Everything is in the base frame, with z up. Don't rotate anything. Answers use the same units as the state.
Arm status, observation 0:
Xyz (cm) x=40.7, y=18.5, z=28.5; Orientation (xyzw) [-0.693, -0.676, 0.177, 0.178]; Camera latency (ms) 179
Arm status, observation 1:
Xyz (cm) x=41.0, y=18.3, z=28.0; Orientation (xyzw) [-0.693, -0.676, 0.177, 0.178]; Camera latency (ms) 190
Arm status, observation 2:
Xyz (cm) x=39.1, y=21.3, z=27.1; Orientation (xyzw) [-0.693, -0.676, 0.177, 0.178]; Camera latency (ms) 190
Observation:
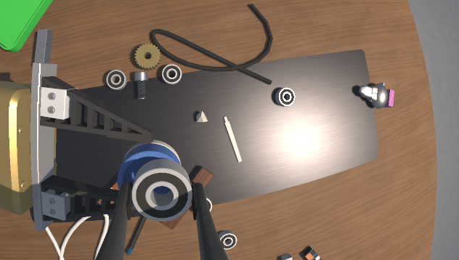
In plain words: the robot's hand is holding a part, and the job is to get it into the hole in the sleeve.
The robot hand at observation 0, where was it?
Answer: x=40.7, y=18.5, z=28.5
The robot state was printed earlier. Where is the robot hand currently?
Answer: x=39.1, y=21.3, z=27.1
